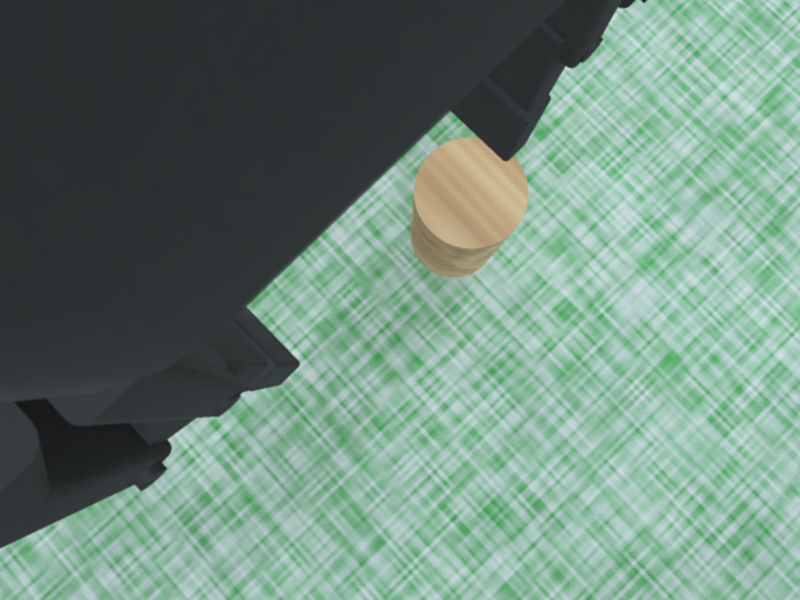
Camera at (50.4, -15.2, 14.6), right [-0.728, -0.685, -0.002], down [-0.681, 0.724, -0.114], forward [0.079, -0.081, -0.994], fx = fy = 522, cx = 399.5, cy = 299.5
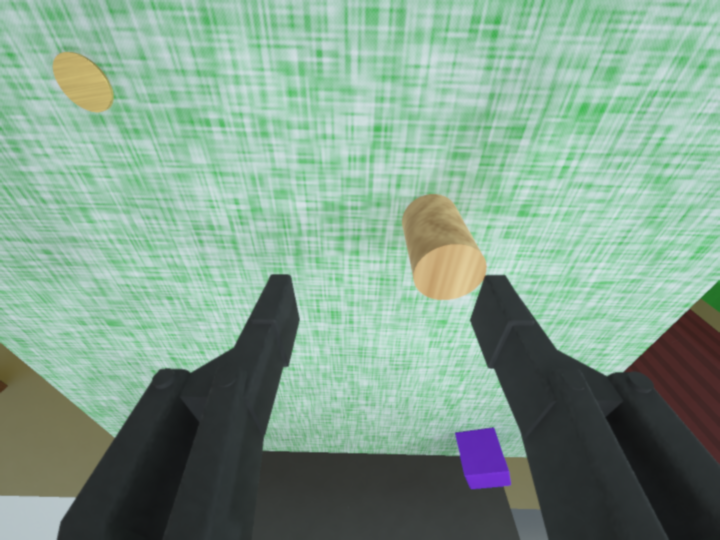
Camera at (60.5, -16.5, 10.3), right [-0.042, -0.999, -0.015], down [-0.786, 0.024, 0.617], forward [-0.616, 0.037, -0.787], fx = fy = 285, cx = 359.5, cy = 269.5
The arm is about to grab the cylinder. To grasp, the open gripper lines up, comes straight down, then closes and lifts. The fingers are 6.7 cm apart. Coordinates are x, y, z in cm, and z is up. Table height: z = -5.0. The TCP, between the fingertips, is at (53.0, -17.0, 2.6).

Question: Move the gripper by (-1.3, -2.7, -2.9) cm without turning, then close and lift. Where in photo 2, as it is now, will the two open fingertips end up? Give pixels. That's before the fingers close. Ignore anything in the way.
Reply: (369, 274) and (510, 274)

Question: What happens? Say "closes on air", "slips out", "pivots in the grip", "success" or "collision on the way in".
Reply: success
